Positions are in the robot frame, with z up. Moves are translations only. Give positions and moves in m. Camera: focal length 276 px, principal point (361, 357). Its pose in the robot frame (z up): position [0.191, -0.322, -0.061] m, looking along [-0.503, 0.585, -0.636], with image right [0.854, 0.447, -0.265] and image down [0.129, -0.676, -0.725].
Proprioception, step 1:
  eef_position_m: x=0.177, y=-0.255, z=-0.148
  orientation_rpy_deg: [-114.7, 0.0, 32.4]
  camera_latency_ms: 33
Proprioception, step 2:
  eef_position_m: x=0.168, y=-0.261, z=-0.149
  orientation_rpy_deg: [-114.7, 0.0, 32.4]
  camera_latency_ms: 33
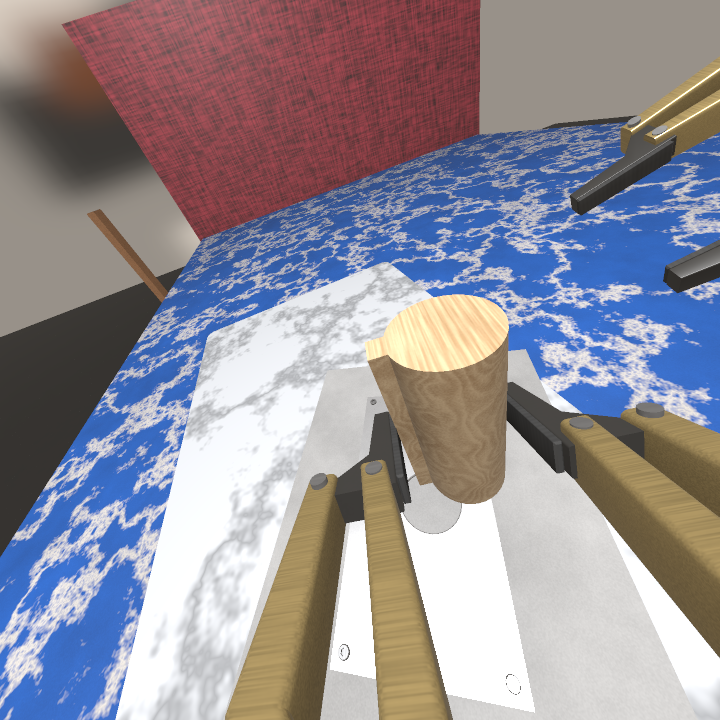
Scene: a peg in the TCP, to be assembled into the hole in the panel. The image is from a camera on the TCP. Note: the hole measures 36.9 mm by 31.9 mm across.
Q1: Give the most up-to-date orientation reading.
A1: [-114.7, 0.0, 32.4]

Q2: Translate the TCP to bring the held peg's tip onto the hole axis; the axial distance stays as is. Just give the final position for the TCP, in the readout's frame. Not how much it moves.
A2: x=0.150, y=-0.267, z=-0.149
